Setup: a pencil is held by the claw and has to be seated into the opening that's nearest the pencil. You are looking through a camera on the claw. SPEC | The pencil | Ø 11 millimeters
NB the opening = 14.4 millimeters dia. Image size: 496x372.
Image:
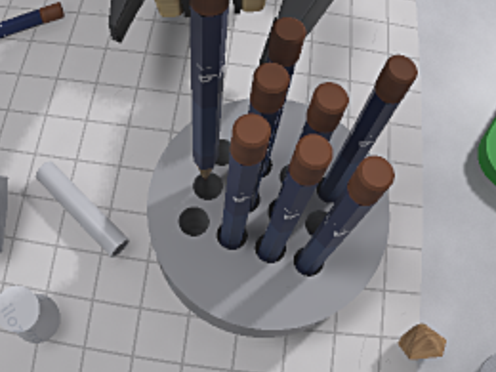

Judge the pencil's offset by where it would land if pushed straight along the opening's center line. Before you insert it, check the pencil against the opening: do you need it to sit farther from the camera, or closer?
Closer
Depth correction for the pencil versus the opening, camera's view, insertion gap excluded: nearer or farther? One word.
nearer
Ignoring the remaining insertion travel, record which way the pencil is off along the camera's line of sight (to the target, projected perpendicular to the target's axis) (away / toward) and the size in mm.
Away, 3.2 mm
